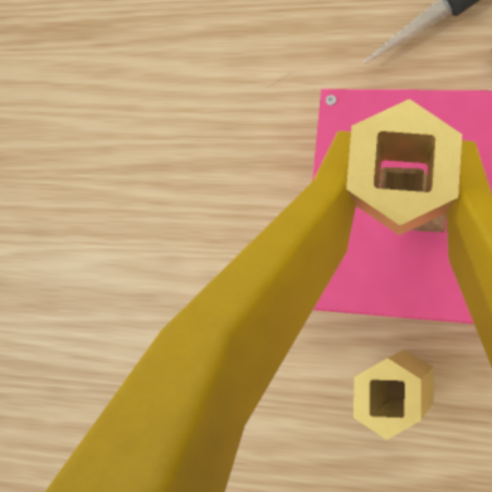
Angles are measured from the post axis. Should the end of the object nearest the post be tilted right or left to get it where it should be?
right

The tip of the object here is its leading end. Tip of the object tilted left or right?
Left

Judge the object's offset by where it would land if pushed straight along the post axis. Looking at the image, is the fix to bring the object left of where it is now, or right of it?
The fix is to bring it left.

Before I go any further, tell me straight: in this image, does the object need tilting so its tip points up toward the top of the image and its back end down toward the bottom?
No
